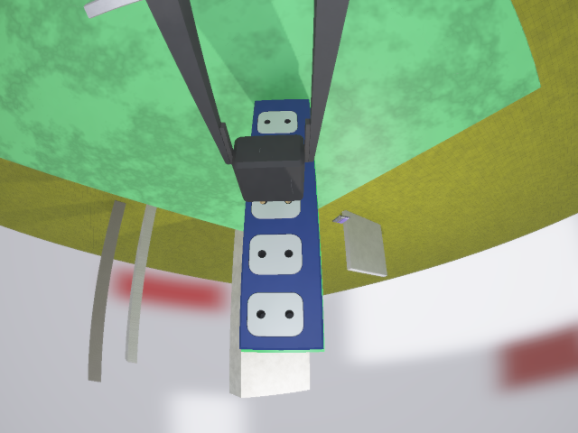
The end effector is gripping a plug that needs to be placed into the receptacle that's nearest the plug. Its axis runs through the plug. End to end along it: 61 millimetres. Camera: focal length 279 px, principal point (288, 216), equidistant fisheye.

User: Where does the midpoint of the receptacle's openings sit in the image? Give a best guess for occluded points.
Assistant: (275, 200)

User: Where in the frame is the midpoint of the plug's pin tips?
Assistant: (275, 201)

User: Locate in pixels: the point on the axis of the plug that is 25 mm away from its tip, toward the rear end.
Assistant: (272, 183)

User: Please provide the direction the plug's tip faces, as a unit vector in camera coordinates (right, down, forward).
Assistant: [0.02, 0.43, 0.90]

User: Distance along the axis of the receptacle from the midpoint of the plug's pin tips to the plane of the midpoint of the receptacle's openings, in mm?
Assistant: 8.5 mm

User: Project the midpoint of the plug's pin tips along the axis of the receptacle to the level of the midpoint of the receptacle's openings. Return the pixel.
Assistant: (276, 206)

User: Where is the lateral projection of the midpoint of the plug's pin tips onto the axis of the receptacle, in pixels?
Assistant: (275, 195)

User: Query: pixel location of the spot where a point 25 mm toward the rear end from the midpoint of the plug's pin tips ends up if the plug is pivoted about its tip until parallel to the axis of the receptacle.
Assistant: (272, 183)

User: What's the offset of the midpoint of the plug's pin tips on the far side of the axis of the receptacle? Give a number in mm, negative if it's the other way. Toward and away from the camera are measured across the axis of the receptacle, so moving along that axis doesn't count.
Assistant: -5.2

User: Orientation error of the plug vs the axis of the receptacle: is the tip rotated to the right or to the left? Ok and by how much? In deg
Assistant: 0°

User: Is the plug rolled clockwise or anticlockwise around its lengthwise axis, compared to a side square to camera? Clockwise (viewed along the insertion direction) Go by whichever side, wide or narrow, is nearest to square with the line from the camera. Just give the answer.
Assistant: clockwise
